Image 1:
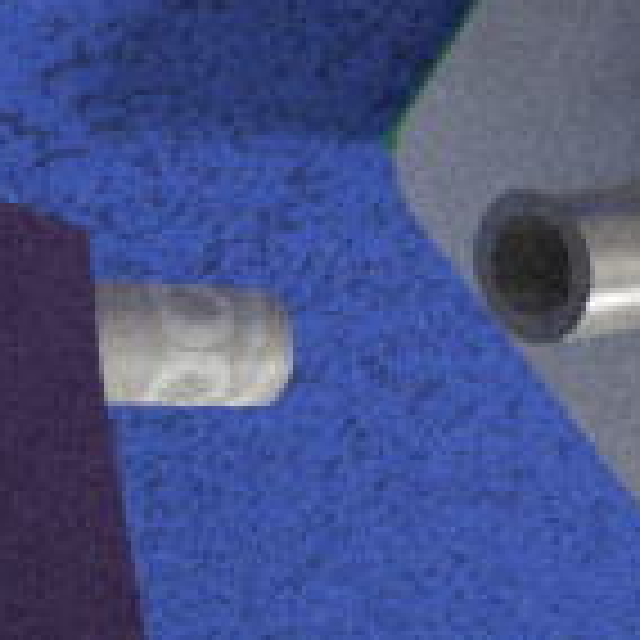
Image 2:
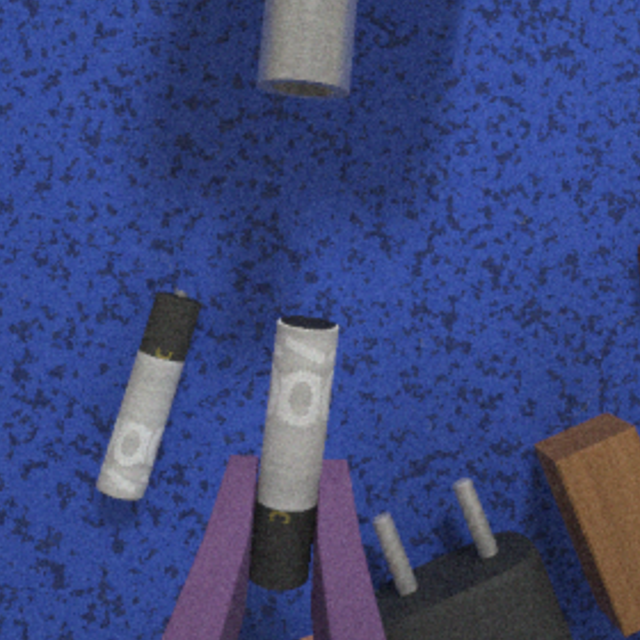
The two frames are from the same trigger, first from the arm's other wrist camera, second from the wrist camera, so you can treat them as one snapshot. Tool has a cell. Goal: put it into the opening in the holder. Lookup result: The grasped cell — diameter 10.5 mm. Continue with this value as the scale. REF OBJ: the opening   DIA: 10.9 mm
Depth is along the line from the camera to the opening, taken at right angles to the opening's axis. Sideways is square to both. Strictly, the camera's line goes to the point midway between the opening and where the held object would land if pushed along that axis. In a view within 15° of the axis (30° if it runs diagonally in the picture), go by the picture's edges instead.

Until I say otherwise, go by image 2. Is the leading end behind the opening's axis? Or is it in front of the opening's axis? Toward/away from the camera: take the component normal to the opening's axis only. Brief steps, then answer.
Image 2: leading end at (308, 322), opening at (303, 89)
Image 1: leading end at (261, 346), opening at (530, 265)
Let g be the gap along the axis, d the offset away from image 2's camera, and s the offset to the right in image 2
s ≈ 4.5 mm
In image 2 it looks 39.2 mm out along the axis: 0.98 g + 0.19 d = 39.2
In image 1 it looks 4.2 mm across the axis (down is positive): -0.79 d + 0.61 s = 4.2
Solving: g = 40.4 mm, d = -1.8 mm
=> in front

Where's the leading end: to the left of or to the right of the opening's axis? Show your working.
Leading end at (308, 322), opening at (303, 89)
Gap along the axis ≈ 40.3 mm
Pushed straight in, it lands at (328, 89)
Its miss has a component of 25.5 px to the right
Scale that way ≈ 5.68 px/mm
Offset = 25.5 / 5.68 = 4.5 mm
=> right

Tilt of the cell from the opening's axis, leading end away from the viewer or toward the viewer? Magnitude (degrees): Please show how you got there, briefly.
If it were straight, the cell would be seen about 94° from end-on
It's seen about 102° from end-on
Its tail end leans 102 - 94 = 8° away from the viewer, so its leading end points toward the viewer
=> toward, 8 degrees

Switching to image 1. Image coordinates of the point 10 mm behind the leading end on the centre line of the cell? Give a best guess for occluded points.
(179, 343)

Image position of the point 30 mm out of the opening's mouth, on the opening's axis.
(346, 288)

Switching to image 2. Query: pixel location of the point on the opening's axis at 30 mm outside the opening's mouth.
(287, 259)

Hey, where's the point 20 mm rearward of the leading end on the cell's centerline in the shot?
(294, 438)

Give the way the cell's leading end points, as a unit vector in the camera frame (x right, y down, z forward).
[0.12, -0.99, -0.02]

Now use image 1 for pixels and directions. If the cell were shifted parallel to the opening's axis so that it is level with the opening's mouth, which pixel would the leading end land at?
(521, 307)

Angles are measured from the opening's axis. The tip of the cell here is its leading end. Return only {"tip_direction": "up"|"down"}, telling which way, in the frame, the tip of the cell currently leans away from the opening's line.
{"tip_direction": "down"}

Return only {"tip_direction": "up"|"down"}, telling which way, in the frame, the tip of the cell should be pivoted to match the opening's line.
{"tip_direction": "up"}
